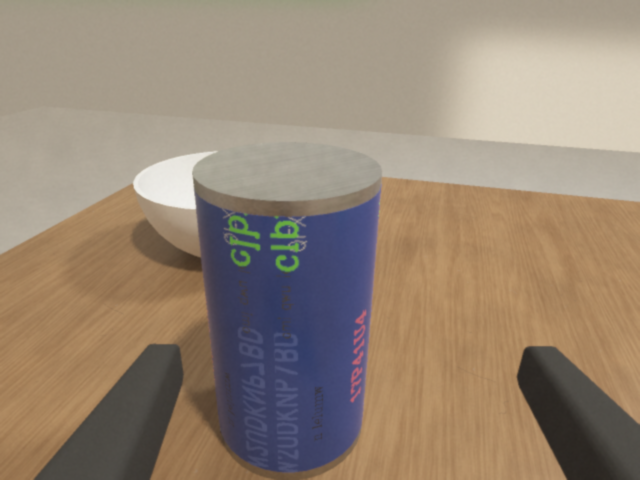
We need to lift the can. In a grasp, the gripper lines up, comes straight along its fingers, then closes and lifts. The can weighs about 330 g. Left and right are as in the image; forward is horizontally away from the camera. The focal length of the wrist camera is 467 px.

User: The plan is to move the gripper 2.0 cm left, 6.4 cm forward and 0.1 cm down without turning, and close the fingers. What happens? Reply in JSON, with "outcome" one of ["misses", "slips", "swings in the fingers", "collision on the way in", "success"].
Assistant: {"outcome": "success"}

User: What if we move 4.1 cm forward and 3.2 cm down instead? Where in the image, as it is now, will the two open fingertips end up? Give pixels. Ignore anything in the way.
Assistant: (224, 353) and (455, 354)

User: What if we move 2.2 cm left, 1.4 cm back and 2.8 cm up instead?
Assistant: (22, 293) and (459, 296)

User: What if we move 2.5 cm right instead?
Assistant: (287, 362) and (623, 364)

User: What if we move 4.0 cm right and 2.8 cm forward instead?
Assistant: (344, 297) and (618, 300)
